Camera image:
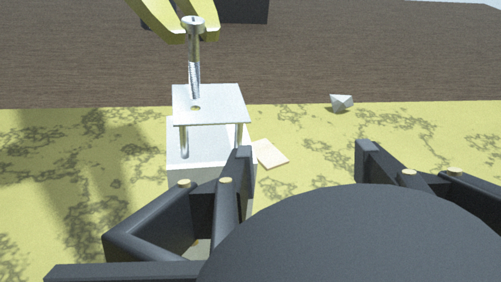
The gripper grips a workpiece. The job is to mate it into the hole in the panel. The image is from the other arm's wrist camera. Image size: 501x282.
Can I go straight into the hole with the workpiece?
Yes. It's lined up and straight, so slide it straight in.
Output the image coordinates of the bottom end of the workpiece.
(195, 98)
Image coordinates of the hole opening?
(195, 108)
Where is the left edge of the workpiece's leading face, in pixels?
(189, 98)
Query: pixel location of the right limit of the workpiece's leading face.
(200, 98)
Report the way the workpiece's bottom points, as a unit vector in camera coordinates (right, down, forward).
[-0.08, 0.80, 0.59]
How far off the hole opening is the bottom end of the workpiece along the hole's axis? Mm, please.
6.4 mm
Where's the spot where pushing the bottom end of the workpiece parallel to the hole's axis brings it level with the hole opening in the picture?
(195, 108)
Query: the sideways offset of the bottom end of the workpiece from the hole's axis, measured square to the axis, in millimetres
0.0 mm
